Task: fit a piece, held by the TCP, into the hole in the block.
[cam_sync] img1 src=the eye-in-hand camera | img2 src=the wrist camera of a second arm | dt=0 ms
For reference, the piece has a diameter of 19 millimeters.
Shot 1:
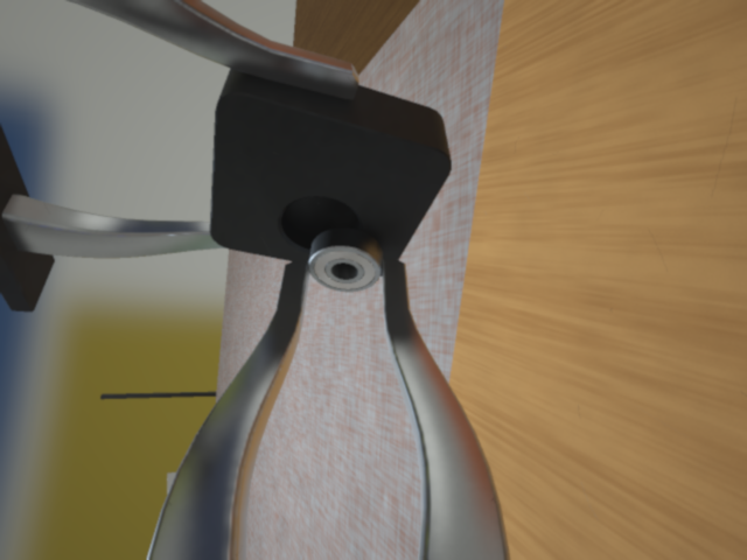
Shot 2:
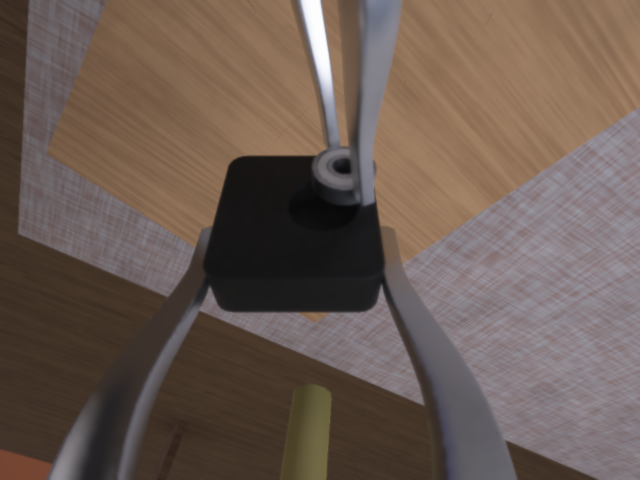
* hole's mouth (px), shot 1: [320, 228]
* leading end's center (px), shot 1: [346, 252]
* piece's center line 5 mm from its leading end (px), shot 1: [345, 267]
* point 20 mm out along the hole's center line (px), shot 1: [315, 292]
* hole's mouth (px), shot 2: [322, 203]
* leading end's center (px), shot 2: [342, 182]
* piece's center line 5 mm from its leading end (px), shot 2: [344, 169]
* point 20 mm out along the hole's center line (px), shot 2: [323, 145]
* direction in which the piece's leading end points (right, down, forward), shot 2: [-0.02, 0.61, 0.80]
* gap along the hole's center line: 0.8 mm
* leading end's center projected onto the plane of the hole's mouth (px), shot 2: [342, 184]
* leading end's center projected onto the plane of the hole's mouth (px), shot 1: [347, 250]
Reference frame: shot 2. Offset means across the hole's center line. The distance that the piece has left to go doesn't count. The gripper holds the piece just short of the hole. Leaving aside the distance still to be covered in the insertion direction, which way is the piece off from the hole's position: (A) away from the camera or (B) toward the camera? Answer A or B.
A
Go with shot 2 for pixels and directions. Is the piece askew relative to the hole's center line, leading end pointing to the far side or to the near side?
far side
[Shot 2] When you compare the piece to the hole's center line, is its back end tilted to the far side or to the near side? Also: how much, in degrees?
3.6° to the near side
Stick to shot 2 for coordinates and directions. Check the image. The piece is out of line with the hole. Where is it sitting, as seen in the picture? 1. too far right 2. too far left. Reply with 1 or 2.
1
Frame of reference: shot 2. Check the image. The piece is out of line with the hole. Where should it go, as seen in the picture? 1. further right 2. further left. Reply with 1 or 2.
2
